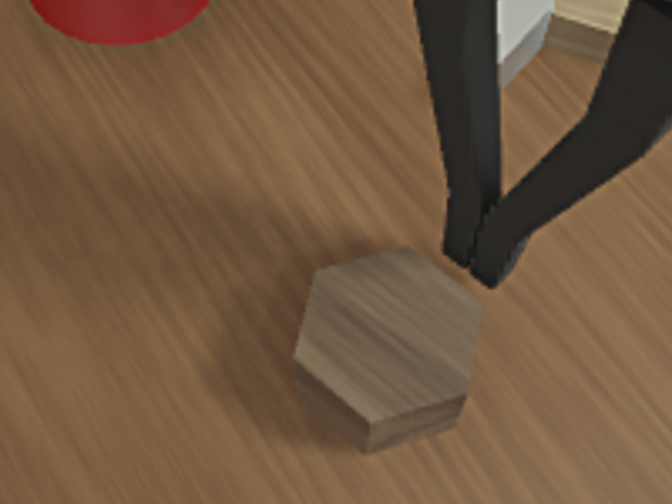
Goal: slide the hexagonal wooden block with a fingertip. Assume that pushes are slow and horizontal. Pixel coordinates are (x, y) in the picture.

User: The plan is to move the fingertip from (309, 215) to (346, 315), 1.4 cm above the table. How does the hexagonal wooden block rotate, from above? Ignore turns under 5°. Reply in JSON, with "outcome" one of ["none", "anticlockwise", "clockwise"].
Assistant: {"outcome": "anticlockwise"}
